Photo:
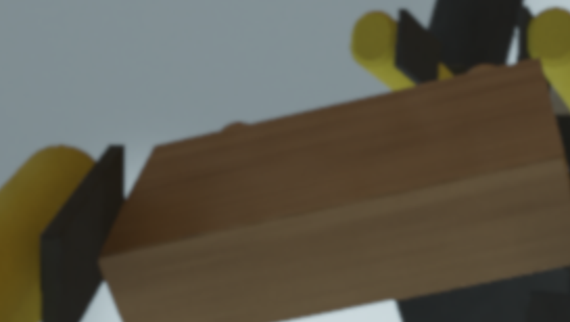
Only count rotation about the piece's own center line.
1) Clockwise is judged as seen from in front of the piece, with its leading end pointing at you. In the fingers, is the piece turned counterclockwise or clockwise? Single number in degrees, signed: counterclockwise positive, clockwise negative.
-17
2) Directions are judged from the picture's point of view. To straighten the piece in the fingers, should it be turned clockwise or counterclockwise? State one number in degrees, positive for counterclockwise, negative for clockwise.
-17
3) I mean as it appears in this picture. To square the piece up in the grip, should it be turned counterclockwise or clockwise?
Clockwise
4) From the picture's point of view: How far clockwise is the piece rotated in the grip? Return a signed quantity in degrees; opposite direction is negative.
-17
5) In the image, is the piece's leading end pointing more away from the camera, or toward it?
Away
